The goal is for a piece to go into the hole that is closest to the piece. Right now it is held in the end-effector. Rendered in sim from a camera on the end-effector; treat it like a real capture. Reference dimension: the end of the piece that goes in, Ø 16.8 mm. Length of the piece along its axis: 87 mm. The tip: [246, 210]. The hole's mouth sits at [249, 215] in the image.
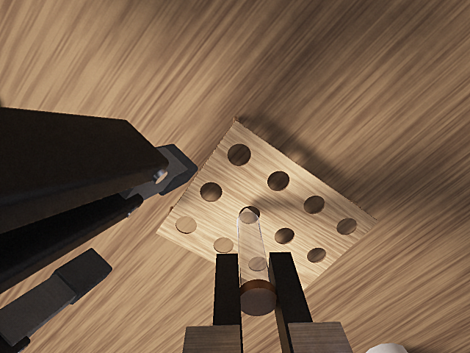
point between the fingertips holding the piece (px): [253, 263]
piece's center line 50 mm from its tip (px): [251, 253]
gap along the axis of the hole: 10.5 mm
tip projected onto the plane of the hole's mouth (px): [245, 203]
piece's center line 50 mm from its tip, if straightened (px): [251, 253]
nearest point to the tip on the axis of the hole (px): [250, 222]

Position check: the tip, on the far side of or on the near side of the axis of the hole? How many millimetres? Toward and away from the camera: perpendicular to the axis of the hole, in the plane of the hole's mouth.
near side, 11.8 mm

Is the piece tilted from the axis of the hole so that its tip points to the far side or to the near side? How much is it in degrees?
0°
